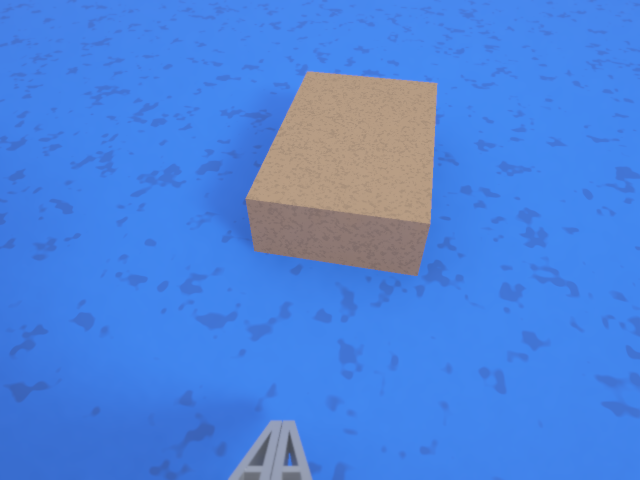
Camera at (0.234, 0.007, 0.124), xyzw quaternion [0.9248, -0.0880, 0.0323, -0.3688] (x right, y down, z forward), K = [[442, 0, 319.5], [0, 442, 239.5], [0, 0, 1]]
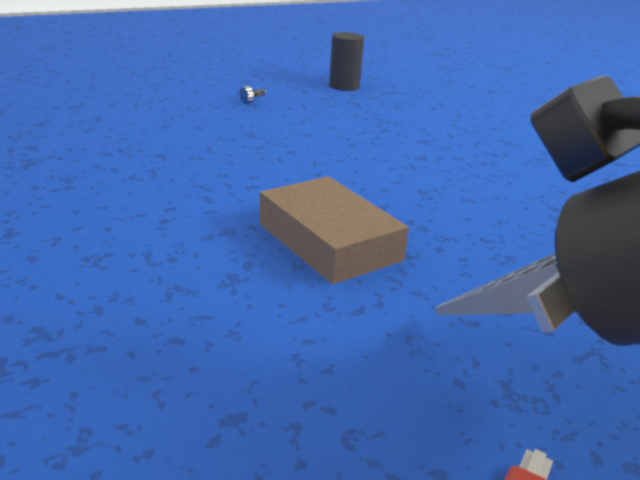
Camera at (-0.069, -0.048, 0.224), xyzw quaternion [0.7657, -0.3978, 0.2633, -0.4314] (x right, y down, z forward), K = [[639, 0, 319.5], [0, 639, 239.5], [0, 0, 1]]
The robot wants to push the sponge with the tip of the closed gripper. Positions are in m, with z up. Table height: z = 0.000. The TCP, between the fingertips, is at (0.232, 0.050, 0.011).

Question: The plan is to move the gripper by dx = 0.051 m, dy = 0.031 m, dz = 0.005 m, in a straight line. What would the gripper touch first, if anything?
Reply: Nothing
